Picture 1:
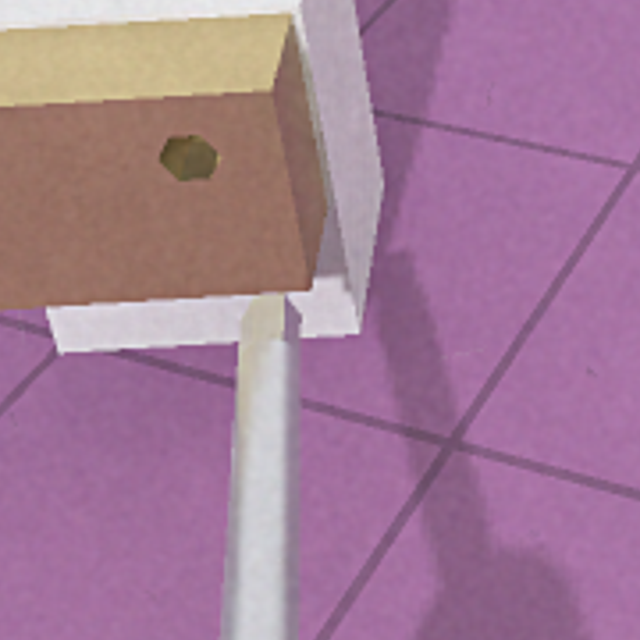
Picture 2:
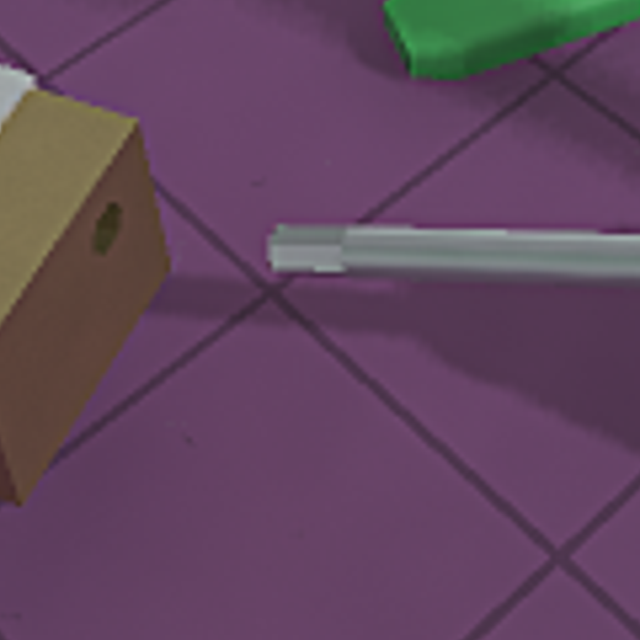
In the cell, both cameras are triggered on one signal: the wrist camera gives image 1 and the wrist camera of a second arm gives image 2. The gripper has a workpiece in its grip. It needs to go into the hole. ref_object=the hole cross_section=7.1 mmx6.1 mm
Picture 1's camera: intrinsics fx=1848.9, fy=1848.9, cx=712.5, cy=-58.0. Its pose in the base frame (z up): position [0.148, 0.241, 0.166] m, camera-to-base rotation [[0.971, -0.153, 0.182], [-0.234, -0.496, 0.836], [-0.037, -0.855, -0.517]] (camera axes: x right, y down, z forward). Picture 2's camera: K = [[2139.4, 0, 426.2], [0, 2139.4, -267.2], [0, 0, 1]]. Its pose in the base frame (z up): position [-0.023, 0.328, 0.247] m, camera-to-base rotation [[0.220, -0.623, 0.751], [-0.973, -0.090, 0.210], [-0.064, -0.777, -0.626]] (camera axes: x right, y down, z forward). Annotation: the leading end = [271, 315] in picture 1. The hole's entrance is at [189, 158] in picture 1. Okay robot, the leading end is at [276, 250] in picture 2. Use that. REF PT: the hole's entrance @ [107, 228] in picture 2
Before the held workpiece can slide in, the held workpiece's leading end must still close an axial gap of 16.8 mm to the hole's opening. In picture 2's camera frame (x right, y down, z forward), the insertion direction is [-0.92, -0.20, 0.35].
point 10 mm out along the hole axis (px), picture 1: [171, 216]
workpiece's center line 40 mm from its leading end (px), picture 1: [262, 552]
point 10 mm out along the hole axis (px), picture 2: [179, 252]
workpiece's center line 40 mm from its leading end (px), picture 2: [587, 260]
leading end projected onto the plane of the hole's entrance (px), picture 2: [158, 211]
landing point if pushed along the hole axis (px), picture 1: [293, 214]

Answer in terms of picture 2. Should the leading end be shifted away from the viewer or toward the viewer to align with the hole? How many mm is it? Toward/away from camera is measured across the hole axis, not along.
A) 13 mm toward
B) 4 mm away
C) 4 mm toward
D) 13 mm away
A

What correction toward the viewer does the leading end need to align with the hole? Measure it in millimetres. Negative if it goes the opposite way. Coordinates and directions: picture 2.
+13

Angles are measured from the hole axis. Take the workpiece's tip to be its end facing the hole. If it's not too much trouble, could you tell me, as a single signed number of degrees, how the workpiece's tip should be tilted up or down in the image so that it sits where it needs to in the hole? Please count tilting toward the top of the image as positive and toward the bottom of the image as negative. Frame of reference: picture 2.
+14°

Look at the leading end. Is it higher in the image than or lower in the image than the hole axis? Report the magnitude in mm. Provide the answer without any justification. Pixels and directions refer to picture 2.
higher, 4 mm

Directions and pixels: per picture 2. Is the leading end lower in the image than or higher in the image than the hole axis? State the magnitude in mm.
higher, 4 mm

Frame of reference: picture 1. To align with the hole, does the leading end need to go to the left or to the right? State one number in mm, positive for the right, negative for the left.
-13

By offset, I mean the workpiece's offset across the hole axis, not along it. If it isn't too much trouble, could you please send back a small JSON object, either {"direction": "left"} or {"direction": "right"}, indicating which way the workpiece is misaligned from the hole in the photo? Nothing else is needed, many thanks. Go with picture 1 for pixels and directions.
{"direction": "right"}
